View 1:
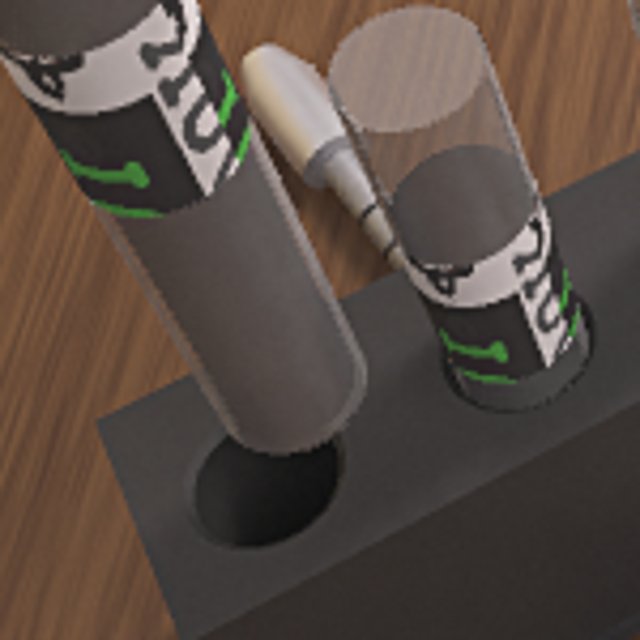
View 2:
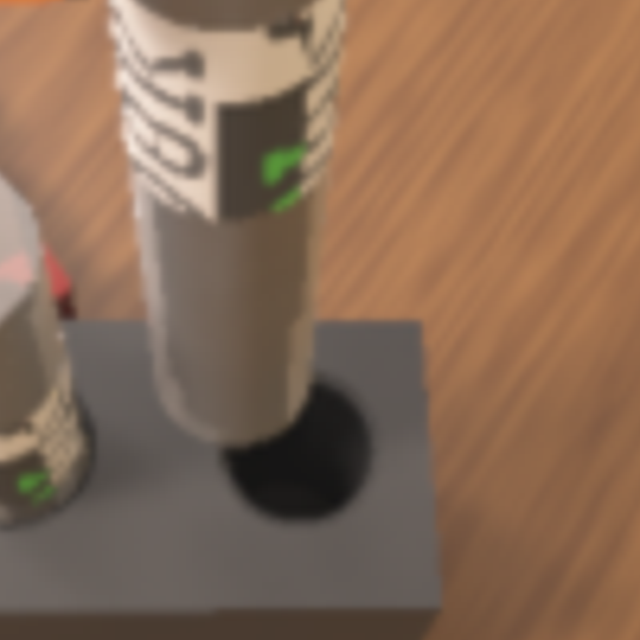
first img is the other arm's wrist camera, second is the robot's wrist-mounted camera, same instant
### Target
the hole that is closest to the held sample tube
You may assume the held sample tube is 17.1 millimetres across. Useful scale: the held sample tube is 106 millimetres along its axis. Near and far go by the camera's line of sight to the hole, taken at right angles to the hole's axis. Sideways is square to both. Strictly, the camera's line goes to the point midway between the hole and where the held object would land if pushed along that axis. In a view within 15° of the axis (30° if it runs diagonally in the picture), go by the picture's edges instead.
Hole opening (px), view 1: (264, 475)
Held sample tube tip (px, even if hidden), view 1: (295, 391)
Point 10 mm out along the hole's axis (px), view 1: (239, 436)
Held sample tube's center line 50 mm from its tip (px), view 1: (170, 158)
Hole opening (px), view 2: (299, 446)
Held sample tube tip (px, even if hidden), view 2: (232, 373)
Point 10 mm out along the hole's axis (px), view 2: (303, 420)
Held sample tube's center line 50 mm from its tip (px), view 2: (229, 145)
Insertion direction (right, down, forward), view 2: [0.01, 0.47, 0.88]
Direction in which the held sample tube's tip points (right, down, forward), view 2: [0.03, 0.51, 0.86]
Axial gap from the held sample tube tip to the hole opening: 17.5 mm
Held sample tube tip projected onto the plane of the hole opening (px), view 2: (230, 422)
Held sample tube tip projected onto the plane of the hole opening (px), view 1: (335, 461)
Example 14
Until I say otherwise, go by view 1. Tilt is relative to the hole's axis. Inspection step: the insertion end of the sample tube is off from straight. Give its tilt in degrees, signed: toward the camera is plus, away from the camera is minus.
-3°
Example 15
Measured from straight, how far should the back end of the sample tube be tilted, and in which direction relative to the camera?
3°, away from the camera
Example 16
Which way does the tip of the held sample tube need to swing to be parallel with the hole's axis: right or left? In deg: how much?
Right, 1 degree
